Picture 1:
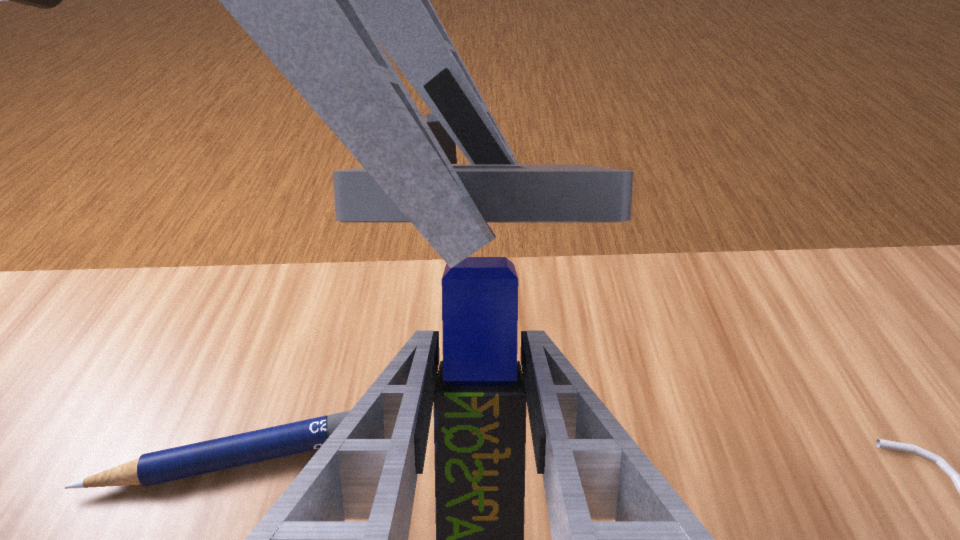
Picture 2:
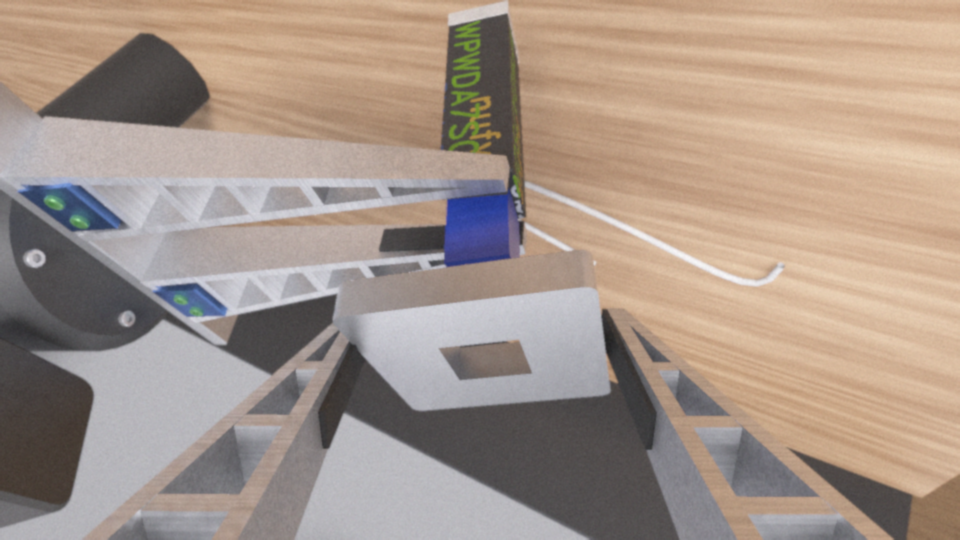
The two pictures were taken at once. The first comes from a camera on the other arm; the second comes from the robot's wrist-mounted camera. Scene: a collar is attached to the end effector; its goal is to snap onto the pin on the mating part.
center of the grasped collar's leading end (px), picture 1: (482, 207)
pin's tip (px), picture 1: (479, 261)
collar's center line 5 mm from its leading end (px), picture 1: (482, 184)
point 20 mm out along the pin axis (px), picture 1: (479, 167)
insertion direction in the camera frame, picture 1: [0.00, 0.98, 0.21]
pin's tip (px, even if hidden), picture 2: (483, 283)
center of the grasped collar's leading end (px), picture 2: (487, 327)
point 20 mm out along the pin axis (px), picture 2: (483, 360)
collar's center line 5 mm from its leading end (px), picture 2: (487, 347)
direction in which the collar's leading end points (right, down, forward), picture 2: [0.00, -0.82, 0.57]
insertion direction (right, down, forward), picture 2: [0.01, -0.82, 0.57]
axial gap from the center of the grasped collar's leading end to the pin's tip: 11.6 mm
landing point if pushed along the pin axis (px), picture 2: (487, 284)
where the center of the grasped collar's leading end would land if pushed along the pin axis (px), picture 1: (482, 261)
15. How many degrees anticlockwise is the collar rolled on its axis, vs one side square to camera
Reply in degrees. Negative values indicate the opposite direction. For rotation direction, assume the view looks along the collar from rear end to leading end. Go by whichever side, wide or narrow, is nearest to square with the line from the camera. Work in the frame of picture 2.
+12.9
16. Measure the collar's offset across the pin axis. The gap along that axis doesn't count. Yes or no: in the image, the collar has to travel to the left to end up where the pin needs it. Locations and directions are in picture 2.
Yes
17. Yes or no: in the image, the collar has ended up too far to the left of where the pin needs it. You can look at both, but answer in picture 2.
No
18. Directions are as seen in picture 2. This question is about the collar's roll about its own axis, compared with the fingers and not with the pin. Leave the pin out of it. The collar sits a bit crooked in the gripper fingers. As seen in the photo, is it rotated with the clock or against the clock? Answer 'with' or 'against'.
against
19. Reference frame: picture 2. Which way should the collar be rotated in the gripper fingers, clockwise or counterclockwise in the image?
Clockwise
